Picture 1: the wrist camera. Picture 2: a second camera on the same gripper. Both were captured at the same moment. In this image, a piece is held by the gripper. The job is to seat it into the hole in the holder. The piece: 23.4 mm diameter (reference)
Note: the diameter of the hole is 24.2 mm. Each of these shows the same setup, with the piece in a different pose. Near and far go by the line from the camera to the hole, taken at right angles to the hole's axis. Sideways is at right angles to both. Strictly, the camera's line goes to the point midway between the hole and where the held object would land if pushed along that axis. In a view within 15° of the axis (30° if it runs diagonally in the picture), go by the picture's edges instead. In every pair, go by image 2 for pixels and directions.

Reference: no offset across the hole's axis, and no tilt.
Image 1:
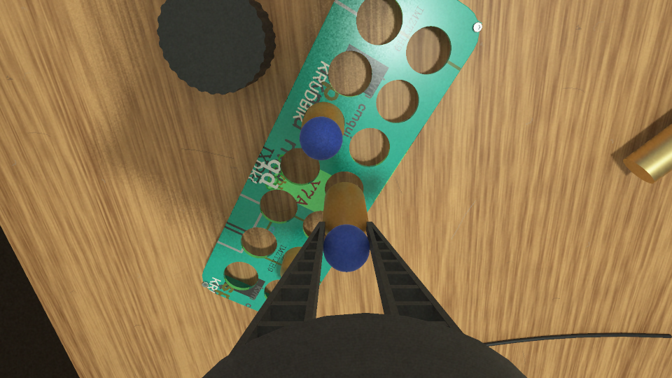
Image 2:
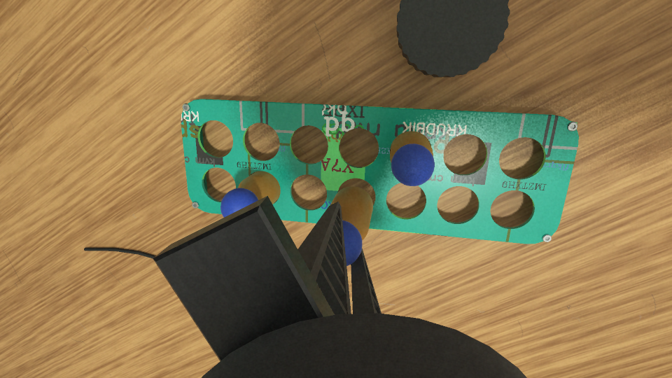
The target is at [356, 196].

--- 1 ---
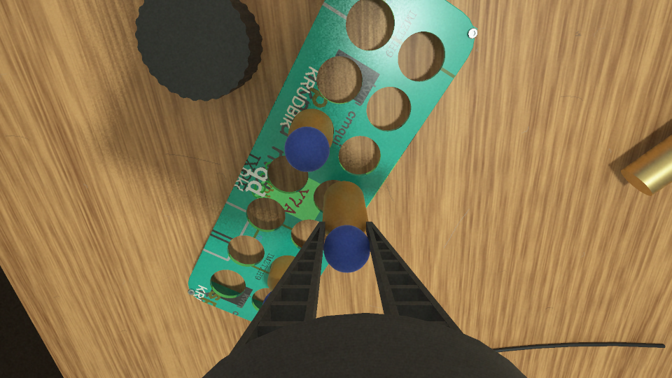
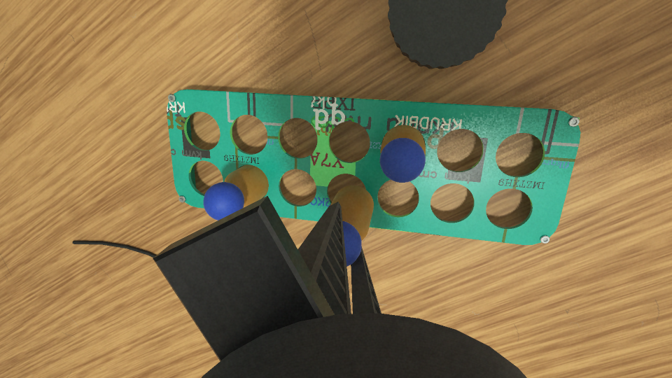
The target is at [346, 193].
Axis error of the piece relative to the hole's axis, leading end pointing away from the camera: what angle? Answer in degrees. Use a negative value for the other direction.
0
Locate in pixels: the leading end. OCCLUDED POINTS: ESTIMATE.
[353, 204]
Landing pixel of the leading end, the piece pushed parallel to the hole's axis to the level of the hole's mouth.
[355, 200]

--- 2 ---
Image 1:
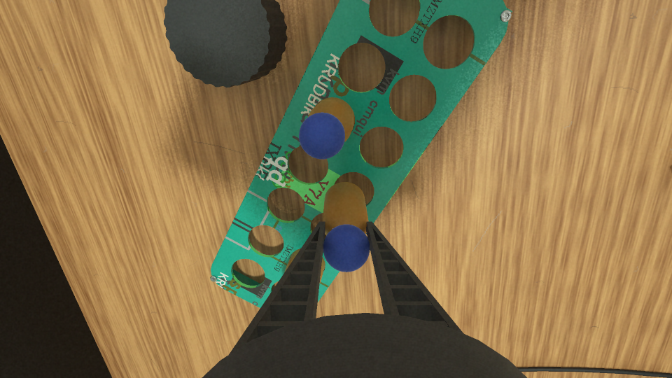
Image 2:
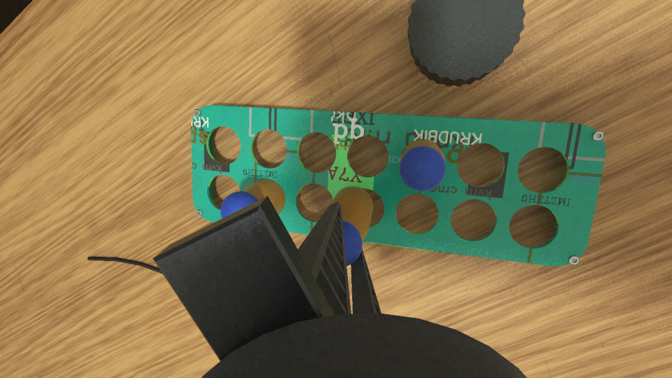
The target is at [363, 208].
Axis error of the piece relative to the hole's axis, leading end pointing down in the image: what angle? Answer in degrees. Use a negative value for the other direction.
-7
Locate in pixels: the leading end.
[353, 205]
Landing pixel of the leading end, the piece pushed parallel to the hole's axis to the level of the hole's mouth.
[354, 203]

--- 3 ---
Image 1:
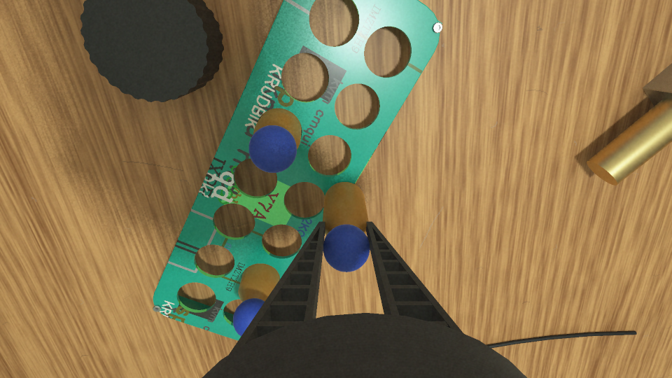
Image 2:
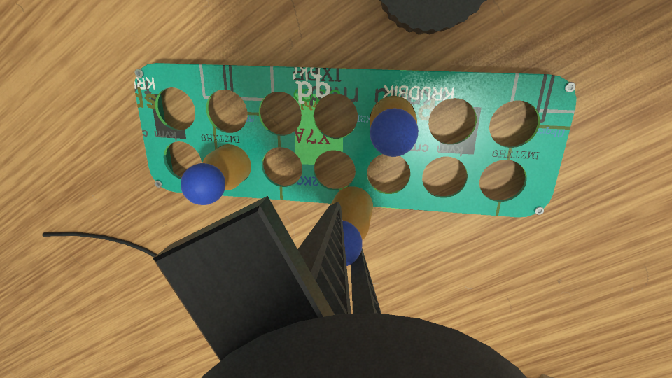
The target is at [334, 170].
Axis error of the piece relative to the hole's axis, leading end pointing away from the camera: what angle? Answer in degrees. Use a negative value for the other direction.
3
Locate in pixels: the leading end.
[353, 205]
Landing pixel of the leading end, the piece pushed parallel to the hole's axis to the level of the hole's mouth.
[353, 204]
